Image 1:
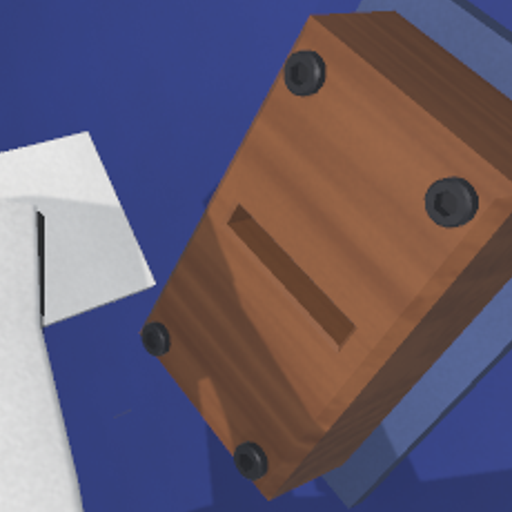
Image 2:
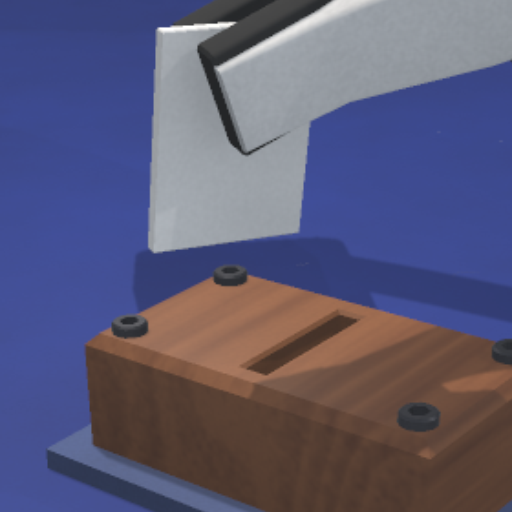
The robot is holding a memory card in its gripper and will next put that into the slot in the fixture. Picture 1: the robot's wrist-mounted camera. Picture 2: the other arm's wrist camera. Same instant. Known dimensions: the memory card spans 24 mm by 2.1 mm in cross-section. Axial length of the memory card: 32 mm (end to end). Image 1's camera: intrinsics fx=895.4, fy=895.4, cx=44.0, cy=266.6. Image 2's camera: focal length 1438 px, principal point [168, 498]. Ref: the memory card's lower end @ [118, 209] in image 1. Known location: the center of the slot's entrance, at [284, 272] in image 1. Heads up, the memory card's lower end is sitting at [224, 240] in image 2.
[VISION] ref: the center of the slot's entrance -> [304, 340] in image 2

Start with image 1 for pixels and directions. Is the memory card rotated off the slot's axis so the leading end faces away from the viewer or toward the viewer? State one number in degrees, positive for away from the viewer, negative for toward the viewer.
-4

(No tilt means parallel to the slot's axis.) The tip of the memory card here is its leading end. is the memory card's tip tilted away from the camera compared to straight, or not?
no

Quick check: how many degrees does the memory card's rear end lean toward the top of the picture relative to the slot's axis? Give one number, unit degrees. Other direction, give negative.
-4

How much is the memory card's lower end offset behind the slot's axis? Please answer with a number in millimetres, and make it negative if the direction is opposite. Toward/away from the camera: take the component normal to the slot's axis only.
7.3

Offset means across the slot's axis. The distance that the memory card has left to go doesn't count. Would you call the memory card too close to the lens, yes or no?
No

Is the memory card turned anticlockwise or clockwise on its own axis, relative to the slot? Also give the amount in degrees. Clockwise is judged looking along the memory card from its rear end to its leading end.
Clockwise, 25 degrees

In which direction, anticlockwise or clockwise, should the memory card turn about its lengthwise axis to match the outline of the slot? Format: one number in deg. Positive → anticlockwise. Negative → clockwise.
25
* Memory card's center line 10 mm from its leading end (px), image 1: [61, 226]
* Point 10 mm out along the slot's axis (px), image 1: [236, 286]
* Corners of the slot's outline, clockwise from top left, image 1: [235, 204], [352, 327], [336, 347], [224, 224]
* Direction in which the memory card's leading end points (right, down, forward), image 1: [0.83, -0.27, 0.49]
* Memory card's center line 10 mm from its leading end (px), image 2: [229, 176]
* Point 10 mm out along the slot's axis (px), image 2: [304, 283]
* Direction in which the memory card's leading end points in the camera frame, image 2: [-0.04, 0.83, 0.55]
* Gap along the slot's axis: 21.6 mm
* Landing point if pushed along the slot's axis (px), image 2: [228, 371]
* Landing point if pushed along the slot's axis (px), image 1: [226, 187]
